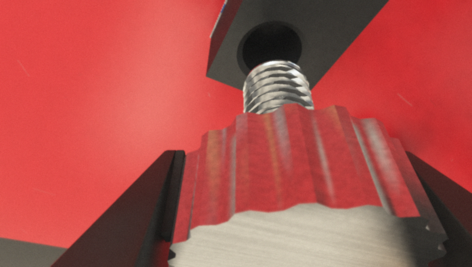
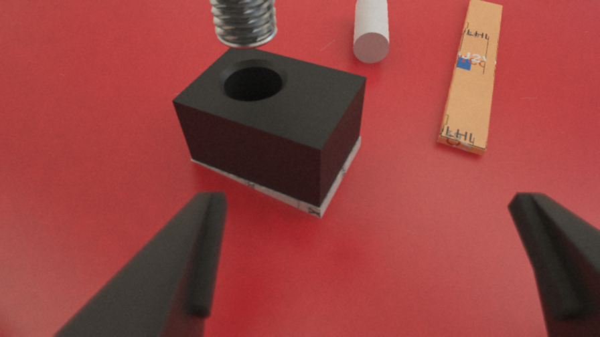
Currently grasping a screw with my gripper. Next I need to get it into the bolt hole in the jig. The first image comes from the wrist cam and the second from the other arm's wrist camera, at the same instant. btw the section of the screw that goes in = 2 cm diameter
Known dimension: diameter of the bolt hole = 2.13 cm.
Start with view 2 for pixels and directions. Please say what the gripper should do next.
It's lined up and straight, so guide it straight in.
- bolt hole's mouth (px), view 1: (272, 55)
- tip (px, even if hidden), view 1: (275, 85)
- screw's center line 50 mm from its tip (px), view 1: (296, 248)
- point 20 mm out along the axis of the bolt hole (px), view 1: (277, 91)
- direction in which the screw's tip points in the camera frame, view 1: [0.01, -0.74, 0.67]
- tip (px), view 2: (247, 34)
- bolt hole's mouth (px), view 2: (252, 79)
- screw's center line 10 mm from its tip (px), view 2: (242, 4)
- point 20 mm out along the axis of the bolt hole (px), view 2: (245, 27)
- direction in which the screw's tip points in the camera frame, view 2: [0.03, 0.66, 0.75]
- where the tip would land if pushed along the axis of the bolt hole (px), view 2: (253, 78)
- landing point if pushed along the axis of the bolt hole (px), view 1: (270, 54)
